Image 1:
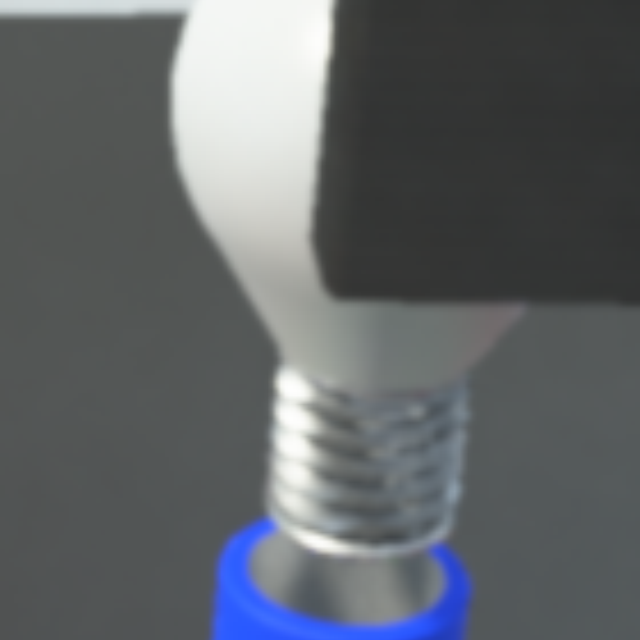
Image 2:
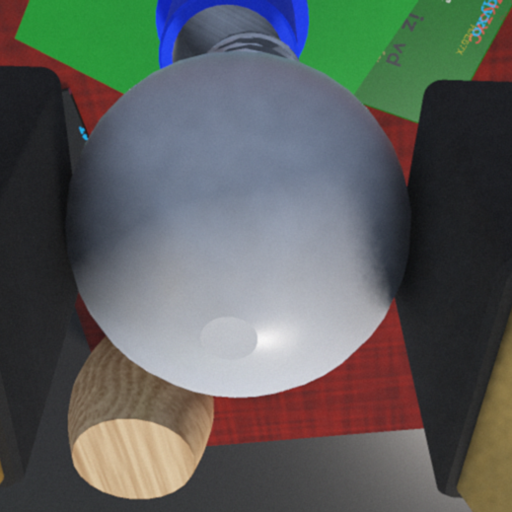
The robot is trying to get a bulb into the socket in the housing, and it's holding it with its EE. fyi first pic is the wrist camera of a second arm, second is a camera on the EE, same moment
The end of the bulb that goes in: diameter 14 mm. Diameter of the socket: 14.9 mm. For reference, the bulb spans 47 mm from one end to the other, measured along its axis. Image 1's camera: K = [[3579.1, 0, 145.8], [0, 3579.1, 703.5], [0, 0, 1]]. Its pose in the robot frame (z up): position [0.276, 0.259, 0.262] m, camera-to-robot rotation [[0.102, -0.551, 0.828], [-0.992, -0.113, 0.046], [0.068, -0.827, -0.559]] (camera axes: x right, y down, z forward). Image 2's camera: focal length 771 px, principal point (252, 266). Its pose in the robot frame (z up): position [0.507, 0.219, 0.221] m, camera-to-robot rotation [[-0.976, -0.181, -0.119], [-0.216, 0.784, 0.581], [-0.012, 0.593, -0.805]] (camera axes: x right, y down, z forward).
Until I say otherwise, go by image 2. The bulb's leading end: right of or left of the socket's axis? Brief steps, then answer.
Leading end at (251, 83), socket at (228, 61)
Gap along the axis ≈ 6.7 mm
Pushed straight in, it lands at (252, 62)
Its miss has a component of 23.5 px right
Scale that way ≈ 7.57 px/mm
Offset = 23.5 / 7.57 = 3.1 mm
So: Right
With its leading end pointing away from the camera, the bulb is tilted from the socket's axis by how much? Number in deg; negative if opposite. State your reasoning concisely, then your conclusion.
Leading end at (251, 83)
30 mm back along its center line: (240, 213)
If it were straight, that would be at (247, 211)
The difference has a component of 2.6 px farther from the camera
At about 9.0 px/mm, that's 2.6 / 9.0 = 0.3 mm
Its rear end leans asin(0.3 / 30) = 1° that way, so its leading end points closer to the camera
So: -1
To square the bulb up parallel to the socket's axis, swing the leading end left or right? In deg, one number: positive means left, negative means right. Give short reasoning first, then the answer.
Leading end at (251, 83)
30 mm back along its center line: (240, 213)
If it were straight, that would be at (247, 211)
The difference has a component of 6.9 px left
At about 10.64 px/mm, that's 6.9 / 10.64 = 0.6 mm
Its rear end leans asin(0.6 / 30) = 1° that way, so its leading end points right
So: 1
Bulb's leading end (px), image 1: (359, 516)
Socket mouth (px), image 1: (346, 572)
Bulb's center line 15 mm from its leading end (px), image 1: (378, 331)
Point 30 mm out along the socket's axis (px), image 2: (217, 174)
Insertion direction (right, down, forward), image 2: [0.01, -0.59, 0.80]
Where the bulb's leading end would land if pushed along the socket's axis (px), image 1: (350, 594)
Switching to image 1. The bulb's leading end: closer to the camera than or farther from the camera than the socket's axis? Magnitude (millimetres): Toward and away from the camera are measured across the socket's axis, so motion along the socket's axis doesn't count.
Closer, 3.1 mm
